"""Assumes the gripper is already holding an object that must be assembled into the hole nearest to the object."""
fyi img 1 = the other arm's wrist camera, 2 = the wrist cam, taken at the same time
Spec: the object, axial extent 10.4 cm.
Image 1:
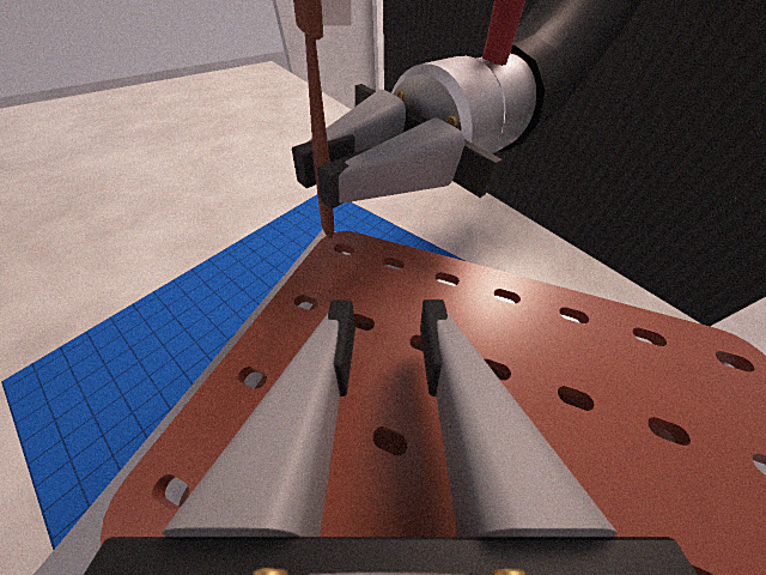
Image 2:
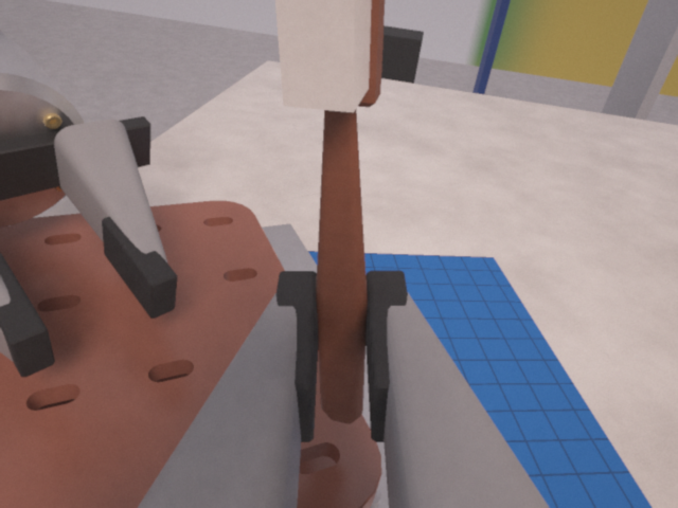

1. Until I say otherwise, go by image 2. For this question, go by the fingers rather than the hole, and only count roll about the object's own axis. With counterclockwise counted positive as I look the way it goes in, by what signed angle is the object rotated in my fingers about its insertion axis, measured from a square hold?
-15°
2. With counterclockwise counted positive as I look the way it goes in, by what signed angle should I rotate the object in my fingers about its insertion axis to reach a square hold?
15°
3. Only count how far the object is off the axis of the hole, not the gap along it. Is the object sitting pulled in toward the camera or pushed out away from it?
Pushed out away from the camera, 5.2 mm.
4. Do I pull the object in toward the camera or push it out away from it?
Pull it in toward the camera, 5.2 mm.
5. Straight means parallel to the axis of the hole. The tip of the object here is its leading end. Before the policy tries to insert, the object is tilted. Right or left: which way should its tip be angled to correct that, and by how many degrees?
Left, 6 degrees
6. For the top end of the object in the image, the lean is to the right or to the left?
left
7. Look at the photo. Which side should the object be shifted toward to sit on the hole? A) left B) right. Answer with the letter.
A
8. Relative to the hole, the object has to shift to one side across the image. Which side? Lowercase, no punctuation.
left
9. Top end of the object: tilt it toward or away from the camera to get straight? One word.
away
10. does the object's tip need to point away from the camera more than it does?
no
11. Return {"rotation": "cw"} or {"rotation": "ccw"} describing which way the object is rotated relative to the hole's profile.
{"rotation": "cw"}
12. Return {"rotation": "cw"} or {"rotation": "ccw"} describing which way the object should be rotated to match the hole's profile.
{"rotation": "ccw"}
